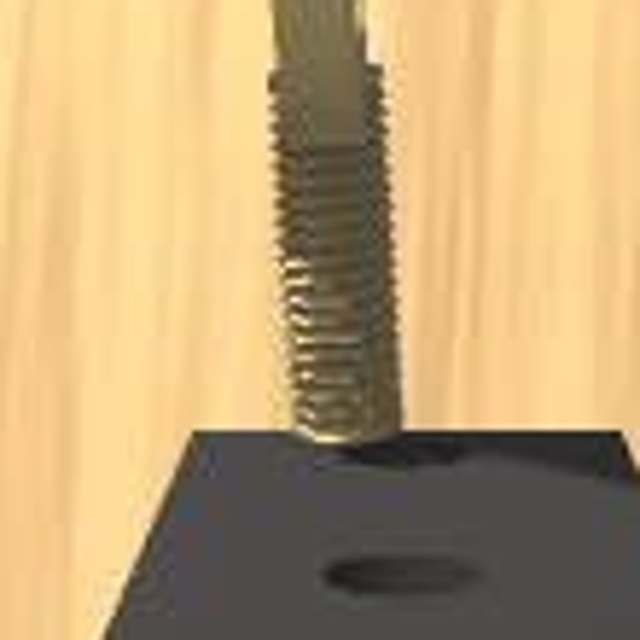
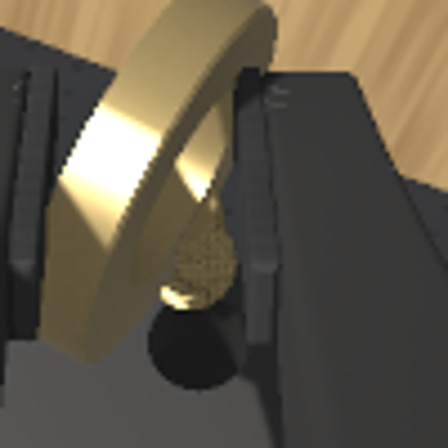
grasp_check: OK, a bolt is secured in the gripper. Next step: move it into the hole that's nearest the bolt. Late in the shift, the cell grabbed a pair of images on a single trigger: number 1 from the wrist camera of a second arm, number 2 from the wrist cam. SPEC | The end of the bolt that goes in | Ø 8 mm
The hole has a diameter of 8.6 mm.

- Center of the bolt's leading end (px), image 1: (347, 428)
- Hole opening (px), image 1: (403, 453)
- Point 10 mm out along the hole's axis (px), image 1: (403, 301)
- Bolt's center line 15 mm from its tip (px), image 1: (334, 210)
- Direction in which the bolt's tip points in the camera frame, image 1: [0.05, 0.95, 0.30]
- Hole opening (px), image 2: (198, 341)
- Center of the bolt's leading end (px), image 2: (190, 266)
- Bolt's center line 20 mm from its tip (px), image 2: (170, 216)
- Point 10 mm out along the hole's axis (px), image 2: (202, 313)
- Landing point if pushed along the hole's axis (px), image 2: (190, 268)
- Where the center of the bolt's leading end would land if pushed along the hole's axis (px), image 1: (347, 437)
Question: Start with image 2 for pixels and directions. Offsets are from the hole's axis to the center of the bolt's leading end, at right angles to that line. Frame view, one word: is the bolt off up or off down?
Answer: up
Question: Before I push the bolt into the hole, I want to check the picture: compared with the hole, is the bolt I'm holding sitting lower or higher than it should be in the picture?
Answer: higher
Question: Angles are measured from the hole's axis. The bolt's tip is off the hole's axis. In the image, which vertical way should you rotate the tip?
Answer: Down
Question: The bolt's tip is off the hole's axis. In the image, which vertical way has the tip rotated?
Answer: Up
